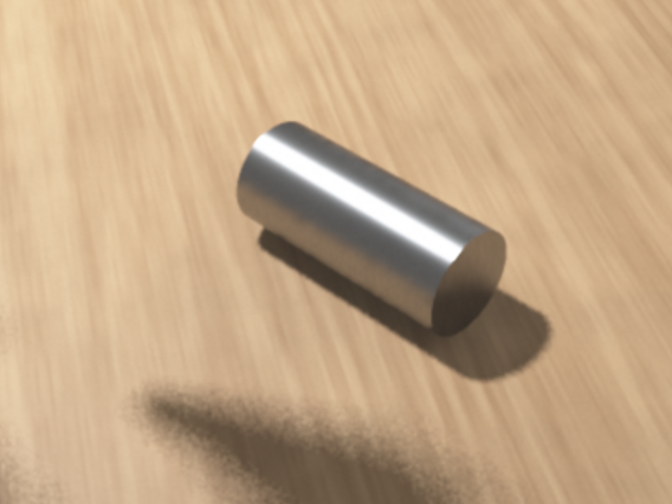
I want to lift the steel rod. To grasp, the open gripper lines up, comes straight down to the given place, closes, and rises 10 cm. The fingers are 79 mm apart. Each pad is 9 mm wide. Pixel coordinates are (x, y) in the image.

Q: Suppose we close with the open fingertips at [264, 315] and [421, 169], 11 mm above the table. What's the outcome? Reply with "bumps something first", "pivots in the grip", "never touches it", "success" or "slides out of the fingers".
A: success
